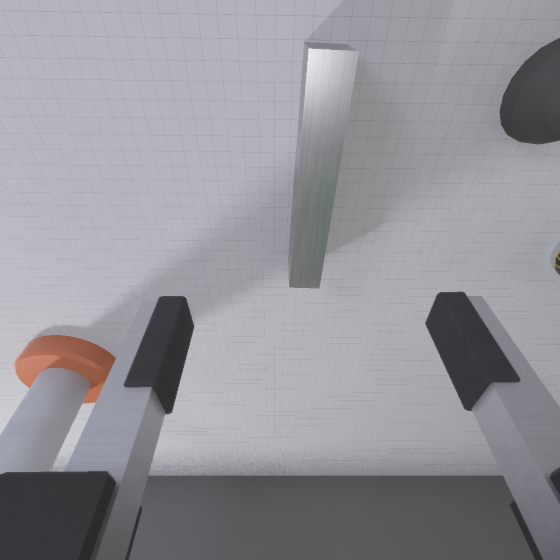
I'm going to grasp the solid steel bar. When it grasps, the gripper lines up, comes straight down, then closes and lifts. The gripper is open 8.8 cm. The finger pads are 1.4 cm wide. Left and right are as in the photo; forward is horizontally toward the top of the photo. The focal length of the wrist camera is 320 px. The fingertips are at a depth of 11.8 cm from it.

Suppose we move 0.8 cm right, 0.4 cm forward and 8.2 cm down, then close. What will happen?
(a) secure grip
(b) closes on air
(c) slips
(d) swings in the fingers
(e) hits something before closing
a

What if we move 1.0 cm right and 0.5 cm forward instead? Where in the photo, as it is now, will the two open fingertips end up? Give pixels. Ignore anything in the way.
[215, 302] and [461, 298]

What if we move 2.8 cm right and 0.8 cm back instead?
[267, 326] and [496, 322]

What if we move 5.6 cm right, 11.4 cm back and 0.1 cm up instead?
[318, 445] and [465, 443]

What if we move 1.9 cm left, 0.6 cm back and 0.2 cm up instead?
[141, 326] and [375, 323]

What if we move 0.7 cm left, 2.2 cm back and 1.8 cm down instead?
[193, 316] and [386, 313]

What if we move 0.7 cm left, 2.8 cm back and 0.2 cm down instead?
[187, 352] and [392, 350]

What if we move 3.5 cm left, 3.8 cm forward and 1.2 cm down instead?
[68, 202] and [342, 198]

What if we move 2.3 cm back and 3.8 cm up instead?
[179, 446] and [451, 442]
